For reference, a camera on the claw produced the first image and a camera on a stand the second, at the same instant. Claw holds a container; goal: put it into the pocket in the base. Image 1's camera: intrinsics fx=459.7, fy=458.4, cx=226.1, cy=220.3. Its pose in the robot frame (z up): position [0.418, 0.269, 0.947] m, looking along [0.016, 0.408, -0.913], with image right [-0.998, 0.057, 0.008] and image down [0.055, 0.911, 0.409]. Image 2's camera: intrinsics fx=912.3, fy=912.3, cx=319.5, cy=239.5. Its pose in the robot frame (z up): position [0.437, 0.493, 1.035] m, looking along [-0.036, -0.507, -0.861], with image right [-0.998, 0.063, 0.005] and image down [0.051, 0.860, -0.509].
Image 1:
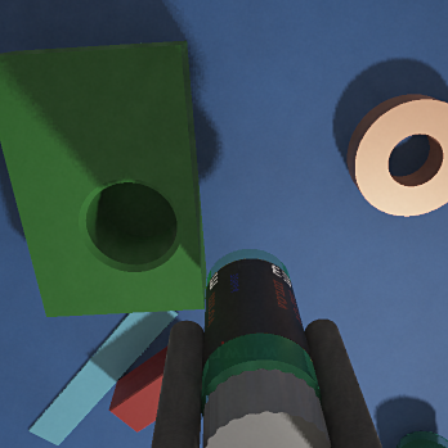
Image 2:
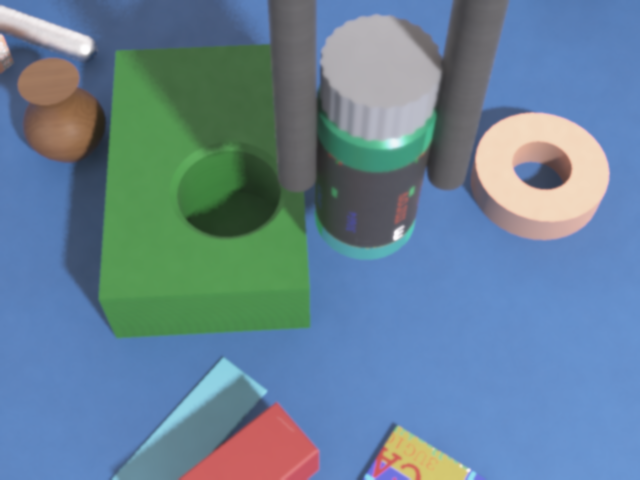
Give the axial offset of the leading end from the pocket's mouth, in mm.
9.3 mm
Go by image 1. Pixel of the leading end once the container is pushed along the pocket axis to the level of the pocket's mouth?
[246, 269]
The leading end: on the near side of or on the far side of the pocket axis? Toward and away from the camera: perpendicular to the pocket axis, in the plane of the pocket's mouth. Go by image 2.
Near side
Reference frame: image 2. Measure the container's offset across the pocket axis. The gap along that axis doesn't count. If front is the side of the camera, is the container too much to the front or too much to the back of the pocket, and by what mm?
Too much to the front, 18.4 mm.
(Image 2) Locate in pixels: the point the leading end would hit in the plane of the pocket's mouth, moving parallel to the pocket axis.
[362, 235]
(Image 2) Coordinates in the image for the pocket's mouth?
[228, 188]
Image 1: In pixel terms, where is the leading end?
[248, 282]
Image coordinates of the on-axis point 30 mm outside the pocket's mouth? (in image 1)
[111, 271]
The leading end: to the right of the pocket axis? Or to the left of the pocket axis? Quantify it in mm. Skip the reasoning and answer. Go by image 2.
Right, 40.2 mm
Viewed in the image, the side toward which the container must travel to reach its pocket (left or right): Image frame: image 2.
Left
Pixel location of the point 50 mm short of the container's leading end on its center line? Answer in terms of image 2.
[375, 112]
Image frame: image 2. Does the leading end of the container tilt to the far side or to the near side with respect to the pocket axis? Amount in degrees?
Far side, 0.7 degrees
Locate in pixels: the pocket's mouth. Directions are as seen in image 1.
[130, 227]
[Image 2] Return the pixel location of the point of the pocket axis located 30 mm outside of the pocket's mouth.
[219, 129]
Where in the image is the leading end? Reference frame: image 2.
[364, 219]
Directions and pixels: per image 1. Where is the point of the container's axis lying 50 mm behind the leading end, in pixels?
[259, 391]
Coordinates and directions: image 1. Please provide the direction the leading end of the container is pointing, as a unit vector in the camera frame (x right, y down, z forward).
[-0.02, -0.42, 0.91]
